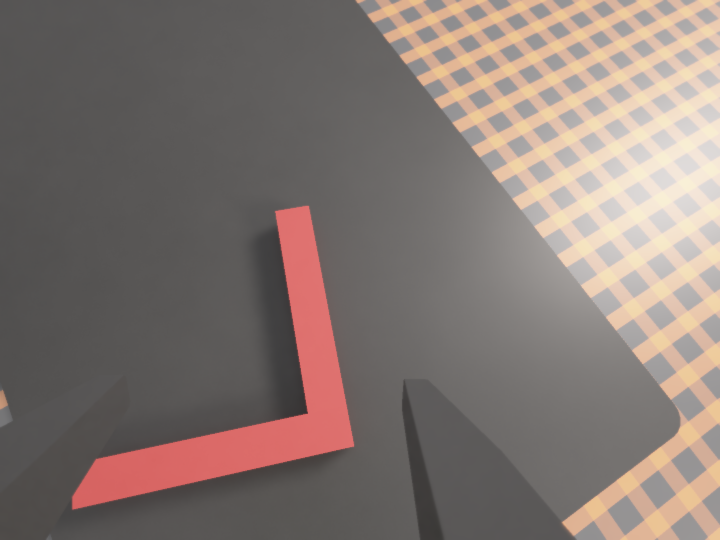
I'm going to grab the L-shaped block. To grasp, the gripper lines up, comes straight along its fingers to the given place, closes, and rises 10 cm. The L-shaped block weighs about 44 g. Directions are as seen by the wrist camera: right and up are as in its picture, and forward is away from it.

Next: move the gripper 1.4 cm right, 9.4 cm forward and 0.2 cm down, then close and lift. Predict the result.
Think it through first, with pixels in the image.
Open fingertips: [266, 338] and [414, 340]
Their height above the table: 0.9 cm
Way in: clear.
The fingers overlap it by 1.1 cm from their tips.
Width at the pads: 1.8 cm
Once gripped, the pads press on it about 10° from head-on.
Weight: about 44 g
Center of mass: [264, 380]
The pads can hold that.
Answer: It's held firmly, and lifts cleanly.
